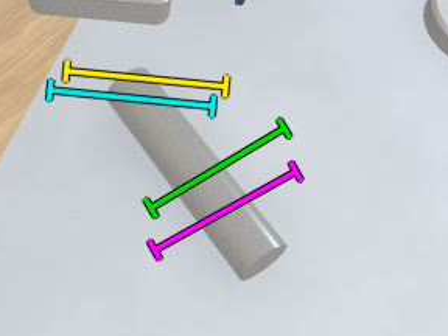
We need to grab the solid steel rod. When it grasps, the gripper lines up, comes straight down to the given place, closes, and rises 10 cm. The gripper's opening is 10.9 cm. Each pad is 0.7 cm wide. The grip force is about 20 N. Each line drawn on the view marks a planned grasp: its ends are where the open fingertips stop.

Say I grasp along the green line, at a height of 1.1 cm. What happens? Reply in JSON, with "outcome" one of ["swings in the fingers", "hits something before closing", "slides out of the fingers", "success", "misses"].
{"outcome": "success"}
